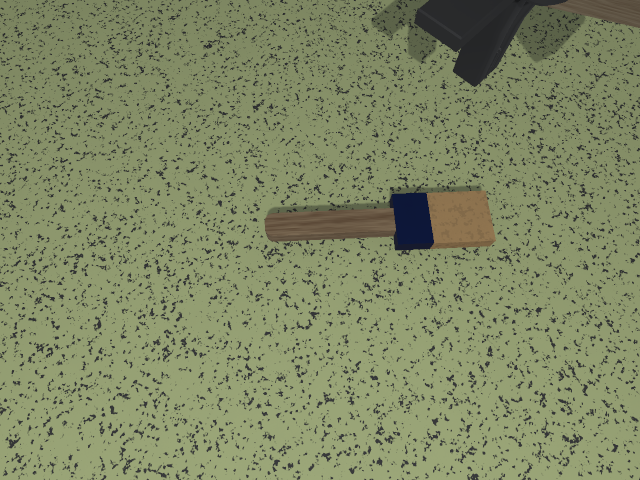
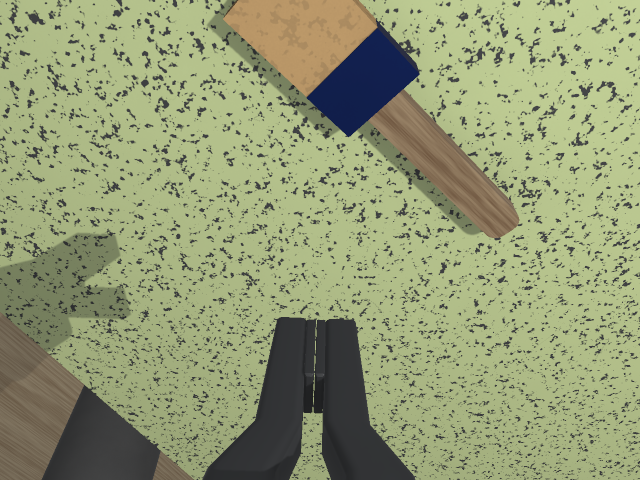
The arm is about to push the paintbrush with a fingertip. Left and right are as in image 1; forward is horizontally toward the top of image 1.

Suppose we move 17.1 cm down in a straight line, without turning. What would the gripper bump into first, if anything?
The paintbrush
